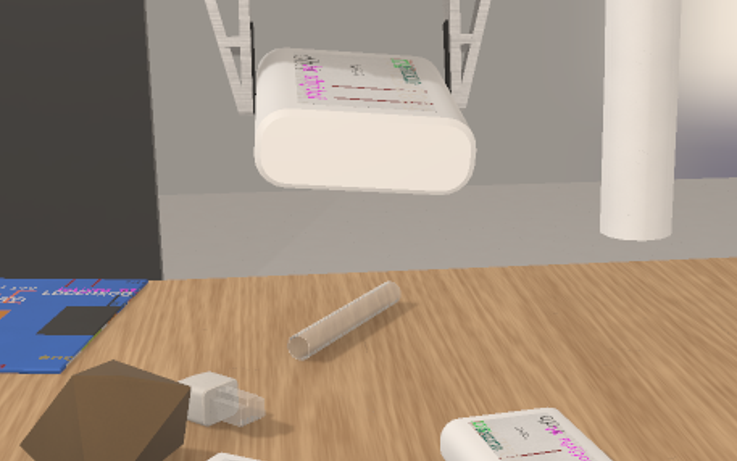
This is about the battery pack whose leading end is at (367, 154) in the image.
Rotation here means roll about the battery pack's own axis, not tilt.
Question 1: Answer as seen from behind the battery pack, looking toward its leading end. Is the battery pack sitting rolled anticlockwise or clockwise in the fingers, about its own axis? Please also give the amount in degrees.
5 degrees anticlockwise

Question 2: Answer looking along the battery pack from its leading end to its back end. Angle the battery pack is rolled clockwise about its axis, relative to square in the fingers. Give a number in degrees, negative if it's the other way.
+5

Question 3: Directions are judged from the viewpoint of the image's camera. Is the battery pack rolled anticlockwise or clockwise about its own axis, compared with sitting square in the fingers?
clockwise

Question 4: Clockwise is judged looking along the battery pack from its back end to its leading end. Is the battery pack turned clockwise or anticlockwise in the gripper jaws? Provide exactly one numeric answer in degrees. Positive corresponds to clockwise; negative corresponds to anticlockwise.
-5
